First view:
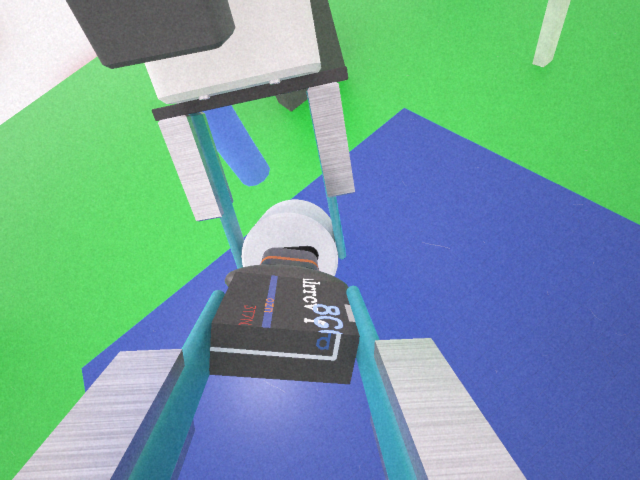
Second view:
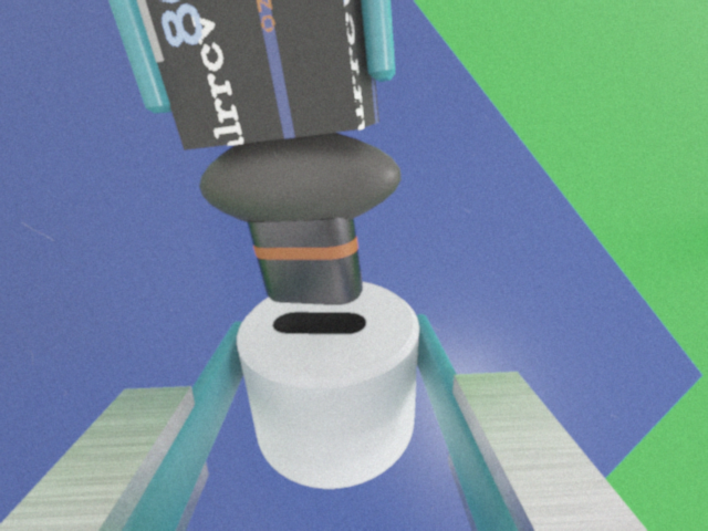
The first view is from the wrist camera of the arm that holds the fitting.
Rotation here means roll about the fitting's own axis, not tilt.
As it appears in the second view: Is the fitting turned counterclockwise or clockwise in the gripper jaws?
Clockwise
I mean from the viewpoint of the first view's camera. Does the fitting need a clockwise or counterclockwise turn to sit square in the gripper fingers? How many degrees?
Counterclockwise, 8°
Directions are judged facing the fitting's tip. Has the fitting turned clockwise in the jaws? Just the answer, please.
No
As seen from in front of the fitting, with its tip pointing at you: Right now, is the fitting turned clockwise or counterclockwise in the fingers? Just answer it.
Counterclockwise
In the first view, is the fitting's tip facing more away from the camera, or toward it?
Away
